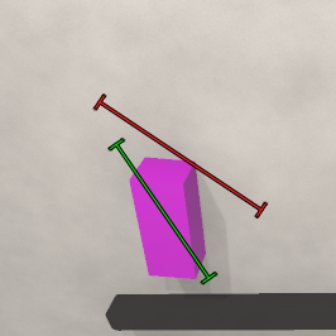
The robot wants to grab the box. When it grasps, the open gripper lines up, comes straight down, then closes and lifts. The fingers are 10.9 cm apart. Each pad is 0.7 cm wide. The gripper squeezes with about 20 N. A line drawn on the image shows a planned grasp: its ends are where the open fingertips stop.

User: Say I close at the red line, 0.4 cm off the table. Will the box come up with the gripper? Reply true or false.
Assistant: false
